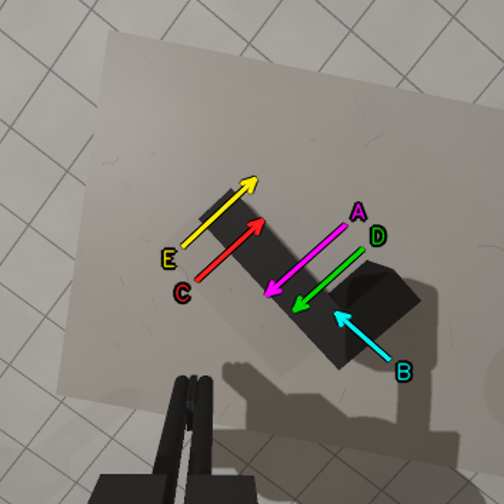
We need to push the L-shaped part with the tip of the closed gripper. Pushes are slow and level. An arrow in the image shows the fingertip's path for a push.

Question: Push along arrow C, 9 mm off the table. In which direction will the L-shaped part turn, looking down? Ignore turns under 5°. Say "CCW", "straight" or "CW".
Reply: CW
